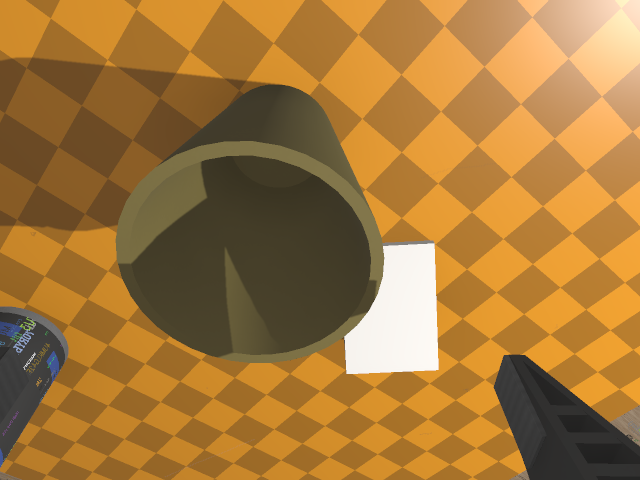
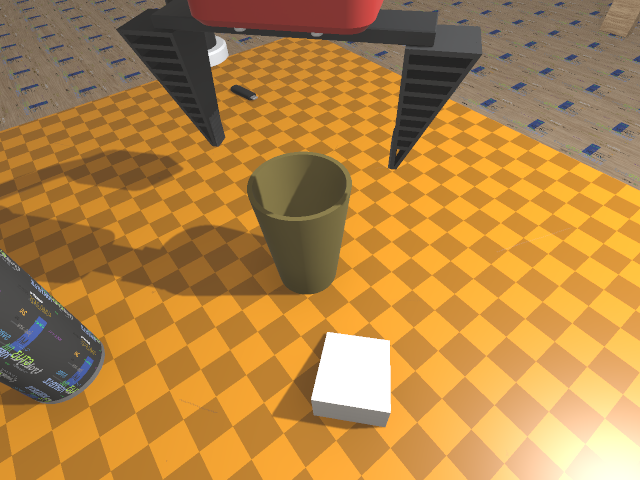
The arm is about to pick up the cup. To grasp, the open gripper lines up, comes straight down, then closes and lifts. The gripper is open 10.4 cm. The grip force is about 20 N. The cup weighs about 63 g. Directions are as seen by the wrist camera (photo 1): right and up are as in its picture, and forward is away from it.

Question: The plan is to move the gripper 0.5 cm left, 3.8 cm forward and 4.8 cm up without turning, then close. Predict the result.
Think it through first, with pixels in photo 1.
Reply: Open fingertips: (87, 168) and (434, 176)
Their height above the table: 7.2 cm
Way in: clear.
The fingers overlap it by 2.8 cm from their tips.
Width at the pads: 6.6 cm
Once gripped, the pads press on it about 10° from head-on.
Weight: about 63 g
Center of mass: (268, 186), 1.6 cm horizontally from the middle of where it's gripped
The pads can hold that.
Answer: It's held firmly, and lifts cleanly.
